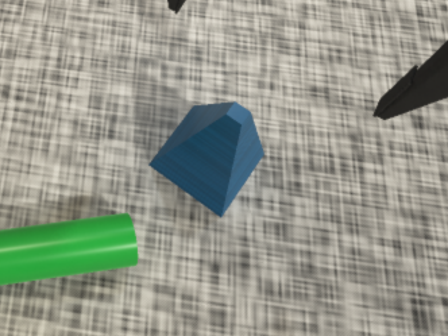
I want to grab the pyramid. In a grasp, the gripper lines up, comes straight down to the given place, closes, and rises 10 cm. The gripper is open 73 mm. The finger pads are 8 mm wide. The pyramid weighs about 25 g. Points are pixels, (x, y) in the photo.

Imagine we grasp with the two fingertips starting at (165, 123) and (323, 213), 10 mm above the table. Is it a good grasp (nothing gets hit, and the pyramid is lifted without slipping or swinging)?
Yes
